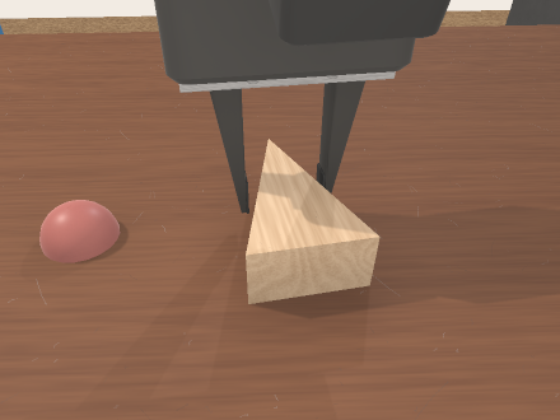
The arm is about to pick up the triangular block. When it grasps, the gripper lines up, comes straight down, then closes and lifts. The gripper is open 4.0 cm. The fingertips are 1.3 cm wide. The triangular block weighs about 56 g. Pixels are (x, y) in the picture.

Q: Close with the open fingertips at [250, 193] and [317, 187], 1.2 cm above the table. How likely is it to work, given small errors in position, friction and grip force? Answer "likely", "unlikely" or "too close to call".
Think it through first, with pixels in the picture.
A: Way in: clear.
The fingers overlap it by 1.9 cm from their tips.
Width at the pads: 2.0 cm
Once gripped, the pads press on it about 15° from head-on.
Weight: about 56 g
Center of mass: [294, 225], 3.8 cm horizontally from the middle of where it's gripped
The pads can hold that.
Answer: likely
